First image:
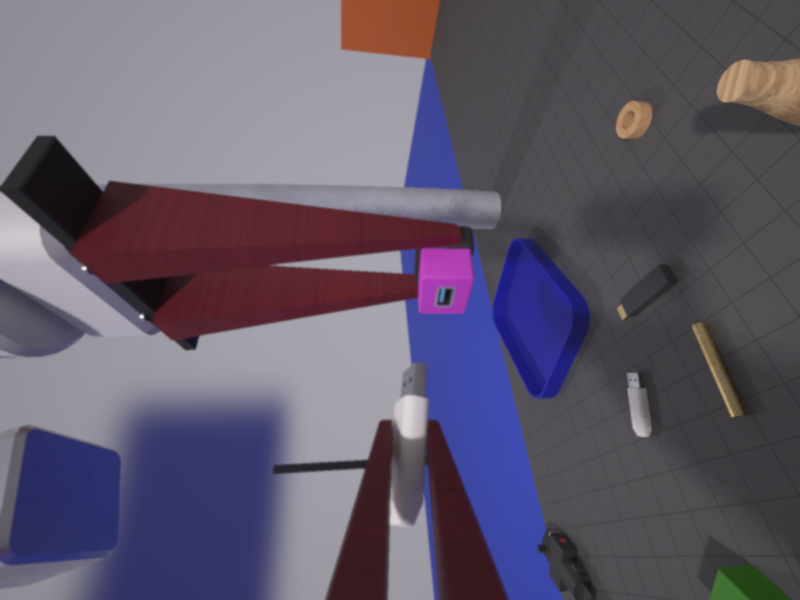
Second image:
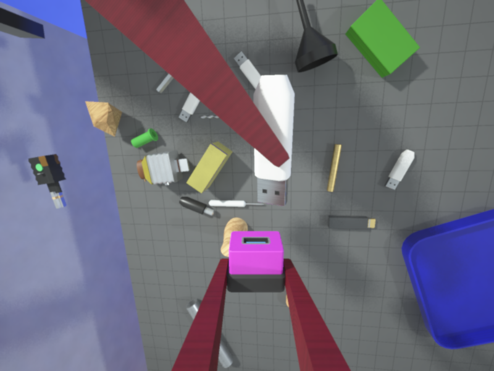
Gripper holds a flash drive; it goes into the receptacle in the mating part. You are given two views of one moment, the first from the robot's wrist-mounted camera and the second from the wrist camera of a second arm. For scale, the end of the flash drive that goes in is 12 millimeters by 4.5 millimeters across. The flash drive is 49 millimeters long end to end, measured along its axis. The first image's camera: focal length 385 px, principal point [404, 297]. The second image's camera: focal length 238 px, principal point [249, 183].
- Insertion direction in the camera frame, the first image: [0.00, -0.85, 0.52]
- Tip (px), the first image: [414, 368]
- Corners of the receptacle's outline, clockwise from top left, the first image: [439, 288], [453, 288], [449, 305], [436, 305]
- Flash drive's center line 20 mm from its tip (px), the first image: [409, 424]
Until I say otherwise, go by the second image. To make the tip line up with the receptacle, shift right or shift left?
Left
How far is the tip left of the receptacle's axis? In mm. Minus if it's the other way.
-7.2
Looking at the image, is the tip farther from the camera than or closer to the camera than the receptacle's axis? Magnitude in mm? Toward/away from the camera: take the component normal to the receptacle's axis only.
11.3 mm closer
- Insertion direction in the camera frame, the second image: [0.00, 0.95, 0.32]
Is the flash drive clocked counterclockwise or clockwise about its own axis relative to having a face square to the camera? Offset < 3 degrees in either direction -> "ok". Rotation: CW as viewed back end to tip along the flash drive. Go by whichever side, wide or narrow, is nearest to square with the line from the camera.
Clockwise
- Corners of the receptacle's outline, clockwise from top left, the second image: [243, 237], [267, 237], [268, 243], [243, 243]
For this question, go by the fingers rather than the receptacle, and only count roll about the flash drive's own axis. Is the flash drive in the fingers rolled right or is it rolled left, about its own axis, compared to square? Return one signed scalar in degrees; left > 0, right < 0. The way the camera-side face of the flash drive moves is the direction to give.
22
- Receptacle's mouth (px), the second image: [255, 240]
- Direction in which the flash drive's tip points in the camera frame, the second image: [0.03, 0.91, 0.41]
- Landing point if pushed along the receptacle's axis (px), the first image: [413, 305]
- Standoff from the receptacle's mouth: 26.2 mm
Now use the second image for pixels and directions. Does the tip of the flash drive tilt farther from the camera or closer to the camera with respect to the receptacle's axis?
Farther
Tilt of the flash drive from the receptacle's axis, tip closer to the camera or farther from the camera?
Farther
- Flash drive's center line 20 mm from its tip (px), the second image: [272, 156]
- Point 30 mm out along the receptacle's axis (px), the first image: [449, 372]
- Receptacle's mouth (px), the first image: [444, 297]
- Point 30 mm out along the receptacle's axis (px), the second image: [256, 184]
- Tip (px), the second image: [272, 201]
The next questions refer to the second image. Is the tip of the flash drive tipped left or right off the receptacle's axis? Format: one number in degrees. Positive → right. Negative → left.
1
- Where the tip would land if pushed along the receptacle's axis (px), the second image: [270, 254]
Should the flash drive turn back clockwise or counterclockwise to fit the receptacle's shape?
counterclockwise
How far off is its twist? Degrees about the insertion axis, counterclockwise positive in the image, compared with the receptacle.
-22
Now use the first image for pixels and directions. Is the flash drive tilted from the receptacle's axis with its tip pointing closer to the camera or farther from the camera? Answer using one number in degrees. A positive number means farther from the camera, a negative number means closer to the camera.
2
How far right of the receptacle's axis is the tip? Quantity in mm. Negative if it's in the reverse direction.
-12.3
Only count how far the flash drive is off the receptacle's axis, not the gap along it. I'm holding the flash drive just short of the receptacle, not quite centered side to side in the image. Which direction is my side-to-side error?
Leftward.
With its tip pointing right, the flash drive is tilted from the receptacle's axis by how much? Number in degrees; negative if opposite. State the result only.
5
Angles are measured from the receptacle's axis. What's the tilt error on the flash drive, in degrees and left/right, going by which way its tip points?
5° right
